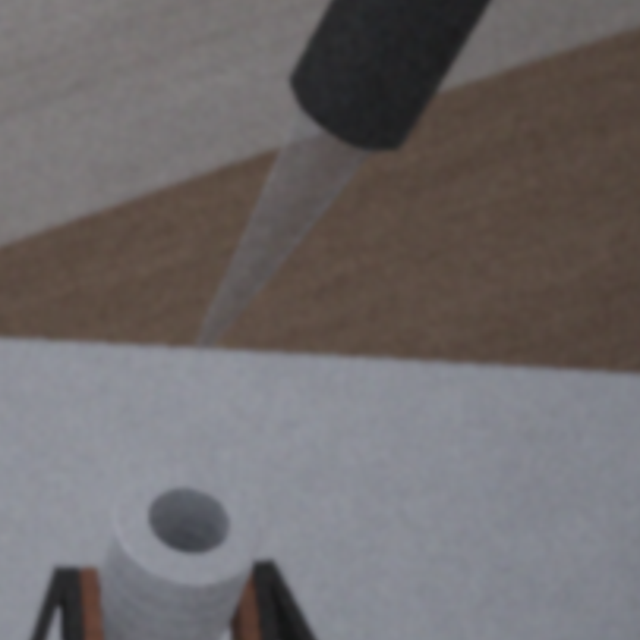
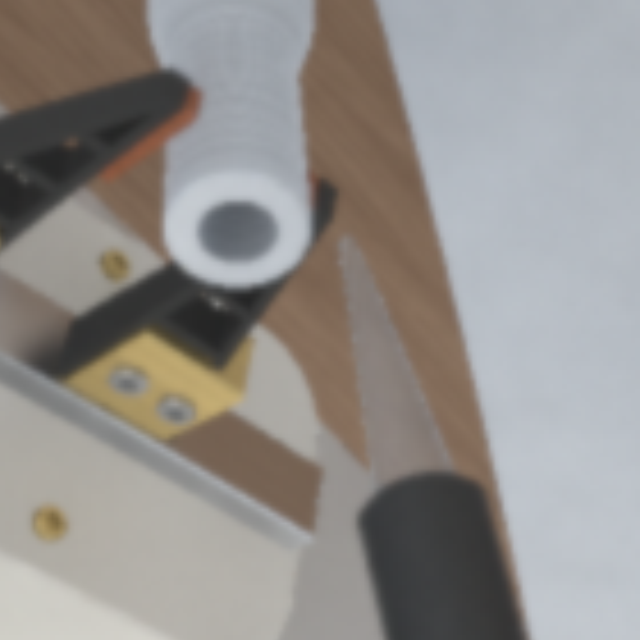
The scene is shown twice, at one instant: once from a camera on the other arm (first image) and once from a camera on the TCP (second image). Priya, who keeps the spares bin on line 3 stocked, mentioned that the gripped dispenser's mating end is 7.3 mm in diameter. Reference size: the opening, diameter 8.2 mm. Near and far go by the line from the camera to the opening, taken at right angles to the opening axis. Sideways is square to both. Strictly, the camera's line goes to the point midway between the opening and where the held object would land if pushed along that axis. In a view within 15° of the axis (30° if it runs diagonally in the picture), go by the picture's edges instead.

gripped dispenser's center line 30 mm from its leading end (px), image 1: (355, 94)
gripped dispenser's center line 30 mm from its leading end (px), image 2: (425, 525)
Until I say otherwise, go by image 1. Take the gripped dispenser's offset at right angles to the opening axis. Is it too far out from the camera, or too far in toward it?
Too far out from the camera, 12.3 mm.
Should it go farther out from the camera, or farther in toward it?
Farther in toward the camera, 12.3 mm.
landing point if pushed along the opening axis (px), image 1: (182, 426)
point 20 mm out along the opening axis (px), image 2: (241, 366)
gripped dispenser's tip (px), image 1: (202, 344)
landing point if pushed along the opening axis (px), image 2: (337, 167)
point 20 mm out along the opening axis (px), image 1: (231, 369)
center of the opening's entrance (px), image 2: (237, 232)
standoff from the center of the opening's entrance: 11.7 mm
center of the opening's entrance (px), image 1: (189, 520)
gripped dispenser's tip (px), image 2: (346, 240)
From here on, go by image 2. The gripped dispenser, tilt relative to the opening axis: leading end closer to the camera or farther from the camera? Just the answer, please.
closer
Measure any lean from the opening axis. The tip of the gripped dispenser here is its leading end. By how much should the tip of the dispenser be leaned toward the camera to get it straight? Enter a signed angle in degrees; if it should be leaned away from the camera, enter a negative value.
-14°
